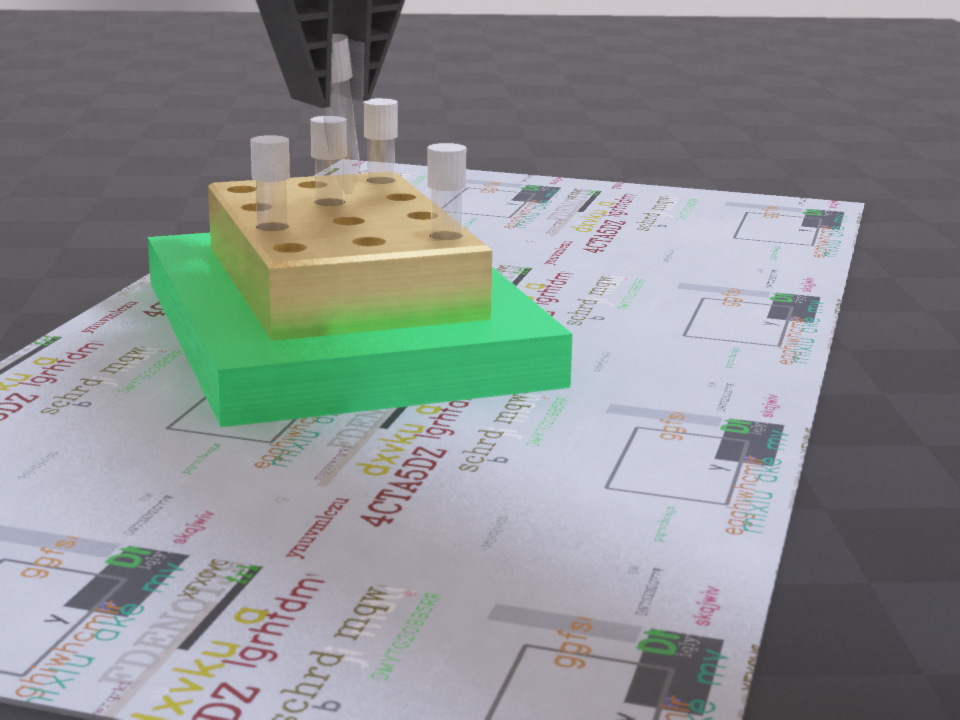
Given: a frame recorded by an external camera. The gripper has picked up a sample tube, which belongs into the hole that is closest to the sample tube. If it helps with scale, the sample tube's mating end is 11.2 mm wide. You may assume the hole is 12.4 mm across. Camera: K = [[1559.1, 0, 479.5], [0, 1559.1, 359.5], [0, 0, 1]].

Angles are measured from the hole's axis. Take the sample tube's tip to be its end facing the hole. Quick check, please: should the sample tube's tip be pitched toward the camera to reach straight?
Yes

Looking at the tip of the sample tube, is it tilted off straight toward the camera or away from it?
Away

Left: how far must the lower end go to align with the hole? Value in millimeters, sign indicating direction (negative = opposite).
0.3

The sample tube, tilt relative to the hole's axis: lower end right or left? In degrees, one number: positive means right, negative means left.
6.6

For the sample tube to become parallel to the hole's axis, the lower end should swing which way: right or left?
left
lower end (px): (348, 193)
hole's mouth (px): (348, 221)
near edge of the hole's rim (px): (348, 225)
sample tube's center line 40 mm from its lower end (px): (335, 91)
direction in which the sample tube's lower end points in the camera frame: [0.09, 0.89, 0.44]
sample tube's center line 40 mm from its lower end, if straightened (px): (347, 88)
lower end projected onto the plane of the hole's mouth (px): (349, 221)
